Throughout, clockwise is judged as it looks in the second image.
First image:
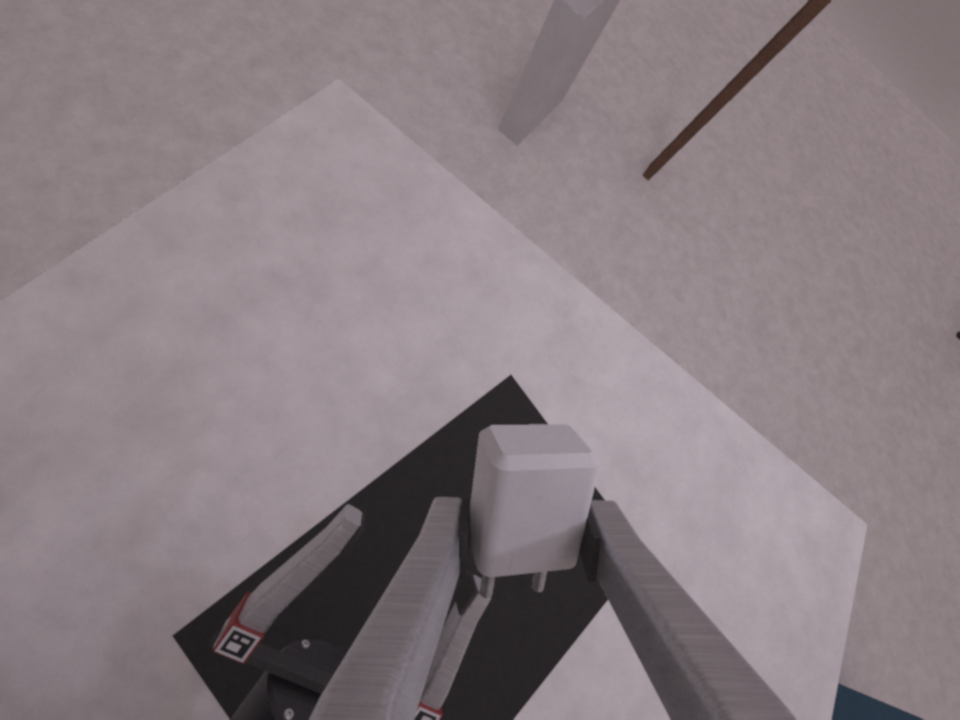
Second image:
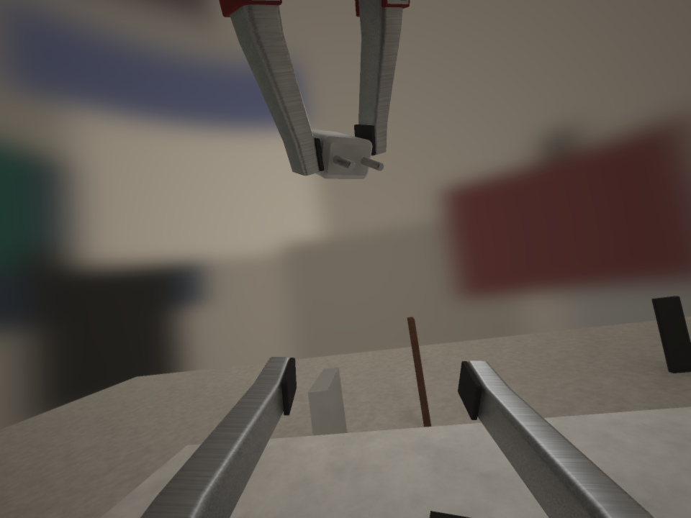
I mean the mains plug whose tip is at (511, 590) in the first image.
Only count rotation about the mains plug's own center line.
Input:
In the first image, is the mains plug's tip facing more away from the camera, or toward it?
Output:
away
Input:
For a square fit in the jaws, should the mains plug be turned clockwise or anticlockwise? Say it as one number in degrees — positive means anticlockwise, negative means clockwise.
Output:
+14.3
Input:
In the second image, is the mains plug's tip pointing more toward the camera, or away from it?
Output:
toward
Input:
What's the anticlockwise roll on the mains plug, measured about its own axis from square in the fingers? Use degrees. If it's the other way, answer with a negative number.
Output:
-14.3
